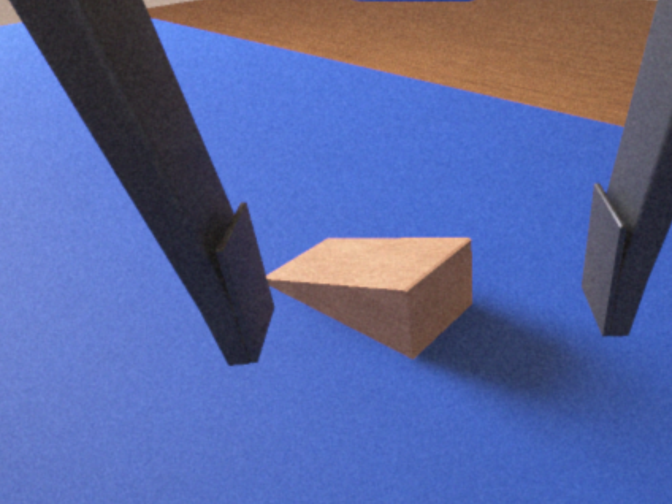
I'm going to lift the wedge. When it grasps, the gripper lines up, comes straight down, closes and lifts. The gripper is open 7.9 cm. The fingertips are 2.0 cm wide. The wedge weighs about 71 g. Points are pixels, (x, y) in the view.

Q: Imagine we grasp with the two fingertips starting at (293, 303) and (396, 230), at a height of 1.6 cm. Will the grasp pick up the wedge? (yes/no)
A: yes
